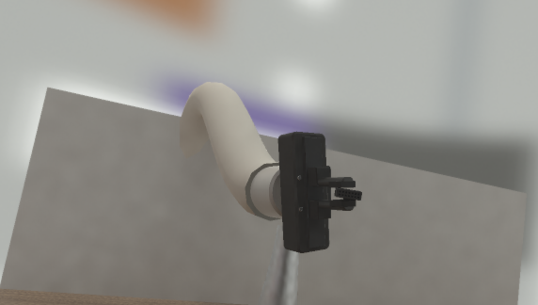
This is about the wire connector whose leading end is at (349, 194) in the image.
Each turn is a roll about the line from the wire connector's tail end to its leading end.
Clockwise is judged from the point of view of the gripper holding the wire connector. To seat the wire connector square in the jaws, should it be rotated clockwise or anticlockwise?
Clockwise

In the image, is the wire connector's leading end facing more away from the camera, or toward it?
Toward
